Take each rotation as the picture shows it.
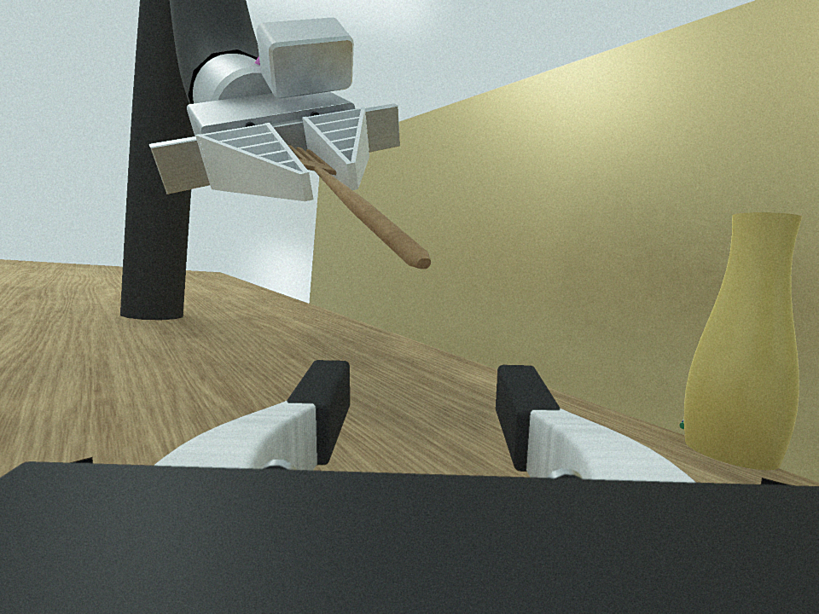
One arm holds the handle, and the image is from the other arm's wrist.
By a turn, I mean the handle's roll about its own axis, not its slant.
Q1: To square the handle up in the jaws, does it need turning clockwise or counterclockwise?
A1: counterclockwise
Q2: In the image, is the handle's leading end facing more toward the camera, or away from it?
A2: toward
